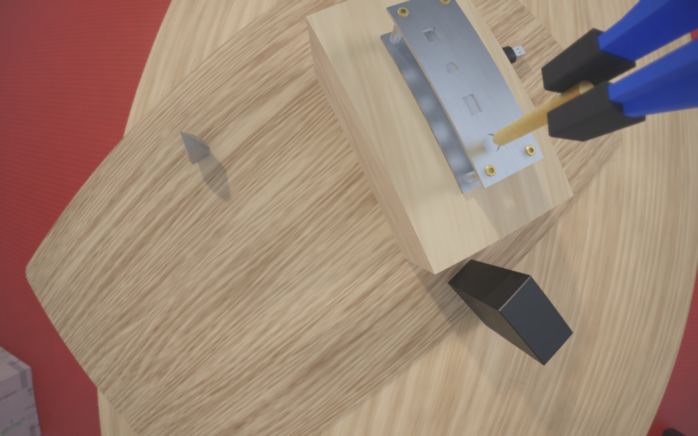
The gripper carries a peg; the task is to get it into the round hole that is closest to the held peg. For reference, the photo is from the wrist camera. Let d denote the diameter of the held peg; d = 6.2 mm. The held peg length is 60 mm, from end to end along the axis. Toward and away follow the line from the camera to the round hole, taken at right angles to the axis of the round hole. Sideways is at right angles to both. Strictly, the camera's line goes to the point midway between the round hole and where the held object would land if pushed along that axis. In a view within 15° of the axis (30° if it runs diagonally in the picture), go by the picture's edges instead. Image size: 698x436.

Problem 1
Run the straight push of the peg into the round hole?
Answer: Yes. It's lined up and straight, so push it straight in.

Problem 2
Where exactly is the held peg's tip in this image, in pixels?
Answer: [496, 140]

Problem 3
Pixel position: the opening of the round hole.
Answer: [491, 142]

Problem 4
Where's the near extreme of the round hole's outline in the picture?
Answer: [484, 146]

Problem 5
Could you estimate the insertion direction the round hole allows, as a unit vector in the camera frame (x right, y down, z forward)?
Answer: [-0.02, 0.02, 1.00]

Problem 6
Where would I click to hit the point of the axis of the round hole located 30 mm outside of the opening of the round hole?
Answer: [526, 124]

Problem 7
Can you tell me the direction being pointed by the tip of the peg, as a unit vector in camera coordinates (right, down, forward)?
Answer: [-0.02, 0.02, 1.00]

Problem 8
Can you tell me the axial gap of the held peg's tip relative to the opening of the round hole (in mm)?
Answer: 4.7 mm

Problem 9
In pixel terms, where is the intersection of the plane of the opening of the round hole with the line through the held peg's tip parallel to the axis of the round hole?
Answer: [491, 142]
